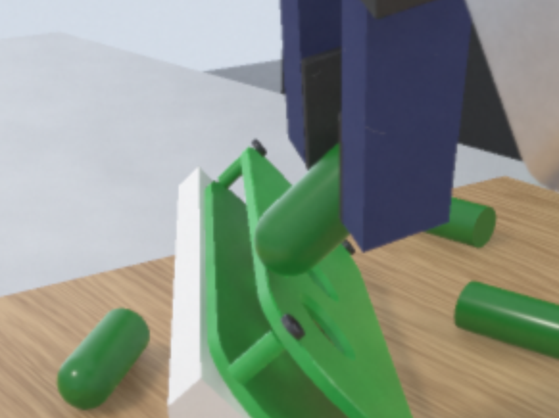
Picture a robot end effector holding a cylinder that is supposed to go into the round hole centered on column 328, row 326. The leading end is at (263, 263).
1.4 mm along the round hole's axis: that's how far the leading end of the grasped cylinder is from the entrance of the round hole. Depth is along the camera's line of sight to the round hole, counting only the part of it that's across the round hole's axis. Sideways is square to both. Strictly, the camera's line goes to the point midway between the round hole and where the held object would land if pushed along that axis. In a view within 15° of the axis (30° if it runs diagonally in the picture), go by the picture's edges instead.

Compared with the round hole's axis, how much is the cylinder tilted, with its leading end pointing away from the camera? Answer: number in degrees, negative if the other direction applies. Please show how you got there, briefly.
If it were straight, the cylinder would be seen about 79° from end-on
It's seen about 78° from end-on
Its back end leans 79 - 78 = 1° nearer to the camera, so its leading end points further from the camera
Answer: 1
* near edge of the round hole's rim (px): (323, 332)
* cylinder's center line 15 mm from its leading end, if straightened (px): (315, 216)
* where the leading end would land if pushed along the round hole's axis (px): (259, 267)
